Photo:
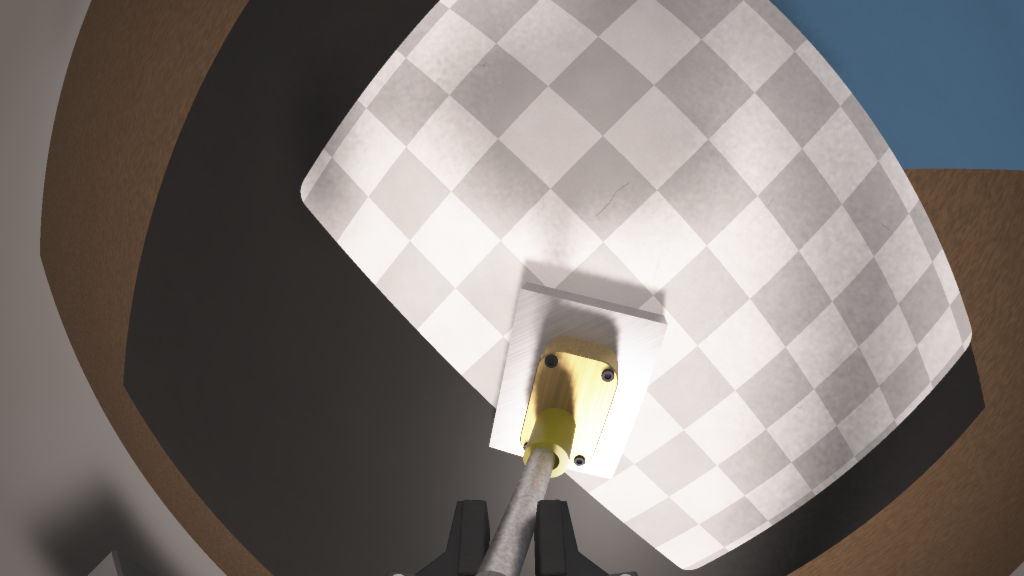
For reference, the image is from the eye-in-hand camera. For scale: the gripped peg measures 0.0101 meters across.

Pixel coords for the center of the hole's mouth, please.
(545, 460)
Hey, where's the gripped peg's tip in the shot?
(542, 458)
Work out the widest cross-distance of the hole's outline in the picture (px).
27 px
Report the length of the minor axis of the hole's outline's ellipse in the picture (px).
21 px
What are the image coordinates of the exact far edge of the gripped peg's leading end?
(539, 469)
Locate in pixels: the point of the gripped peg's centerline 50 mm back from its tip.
(513, 537)
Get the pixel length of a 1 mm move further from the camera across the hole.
2.0
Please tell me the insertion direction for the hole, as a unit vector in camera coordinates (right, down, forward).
[0.23, -0.23, 0.94]
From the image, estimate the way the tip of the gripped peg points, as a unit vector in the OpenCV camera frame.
[0.23, -0.08, 0.97]
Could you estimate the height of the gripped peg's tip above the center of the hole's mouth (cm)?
0.1 cm
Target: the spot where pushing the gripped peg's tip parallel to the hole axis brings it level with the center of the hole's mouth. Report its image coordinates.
(542, 457)
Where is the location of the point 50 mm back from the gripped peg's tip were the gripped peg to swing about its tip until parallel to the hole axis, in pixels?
(511, 555)
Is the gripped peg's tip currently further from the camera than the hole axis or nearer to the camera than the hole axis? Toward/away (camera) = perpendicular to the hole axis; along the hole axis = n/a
nearer
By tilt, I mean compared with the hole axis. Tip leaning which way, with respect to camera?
Away from the camera.
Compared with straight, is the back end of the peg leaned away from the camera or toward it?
Toward the camera
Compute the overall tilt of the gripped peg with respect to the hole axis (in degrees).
9°
